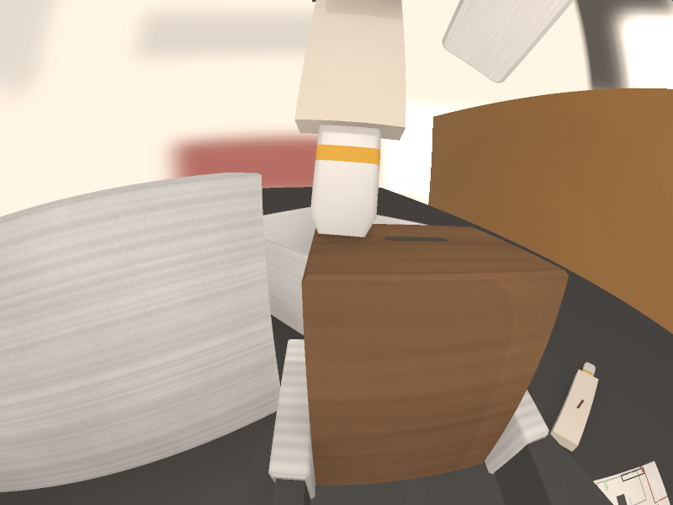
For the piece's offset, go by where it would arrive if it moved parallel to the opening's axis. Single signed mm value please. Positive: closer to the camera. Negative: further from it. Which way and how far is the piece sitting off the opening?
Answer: 2

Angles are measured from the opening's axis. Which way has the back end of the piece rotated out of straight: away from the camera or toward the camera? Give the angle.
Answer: Away from the camera, 16°

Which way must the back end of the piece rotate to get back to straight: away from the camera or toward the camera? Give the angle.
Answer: Toward the camera, 16°

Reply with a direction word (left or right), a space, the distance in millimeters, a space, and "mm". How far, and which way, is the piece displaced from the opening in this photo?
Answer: left 10 mm

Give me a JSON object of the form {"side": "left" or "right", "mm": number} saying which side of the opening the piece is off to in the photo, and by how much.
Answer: {"side": "left", "mm": 10}
